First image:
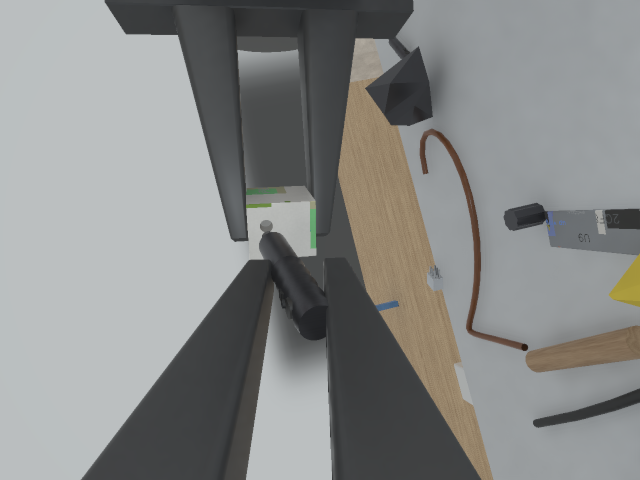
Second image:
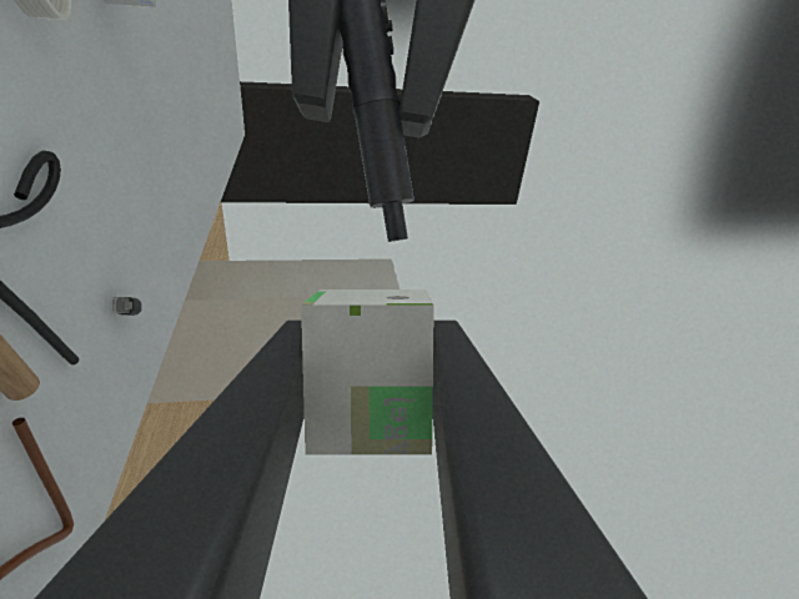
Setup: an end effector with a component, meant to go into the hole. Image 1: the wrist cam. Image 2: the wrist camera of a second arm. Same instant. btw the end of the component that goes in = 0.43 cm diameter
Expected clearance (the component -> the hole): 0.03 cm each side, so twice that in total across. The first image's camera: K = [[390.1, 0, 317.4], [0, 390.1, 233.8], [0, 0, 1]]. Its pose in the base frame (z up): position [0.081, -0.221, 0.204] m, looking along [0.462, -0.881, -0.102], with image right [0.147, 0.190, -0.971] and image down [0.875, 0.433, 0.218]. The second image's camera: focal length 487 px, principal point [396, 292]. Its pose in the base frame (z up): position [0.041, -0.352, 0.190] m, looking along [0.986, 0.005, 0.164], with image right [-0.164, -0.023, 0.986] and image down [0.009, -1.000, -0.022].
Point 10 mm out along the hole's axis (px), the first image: [267, 234]
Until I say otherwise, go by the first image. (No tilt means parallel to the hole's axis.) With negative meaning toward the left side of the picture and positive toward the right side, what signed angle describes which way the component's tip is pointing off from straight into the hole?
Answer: -9°
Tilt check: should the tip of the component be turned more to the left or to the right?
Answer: right
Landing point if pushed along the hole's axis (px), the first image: [266, 226]
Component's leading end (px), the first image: [267, 236]
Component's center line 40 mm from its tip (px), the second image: [366, 43]
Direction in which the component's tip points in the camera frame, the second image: [0.16, 0.98, 0.06]
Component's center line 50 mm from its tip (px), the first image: [314, 316]
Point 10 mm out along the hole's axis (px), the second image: [397, 249]
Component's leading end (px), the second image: [398, 240]
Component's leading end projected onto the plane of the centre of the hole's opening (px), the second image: [398, 297]
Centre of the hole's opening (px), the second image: [397, 297]
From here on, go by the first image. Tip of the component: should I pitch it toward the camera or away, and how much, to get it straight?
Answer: Away, 5°
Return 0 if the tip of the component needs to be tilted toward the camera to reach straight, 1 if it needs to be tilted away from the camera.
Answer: 1
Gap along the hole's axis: 12 mm
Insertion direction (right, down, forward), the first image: [-0.17, -0.30, 0.94]
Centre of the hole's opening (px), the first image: [266, 226]
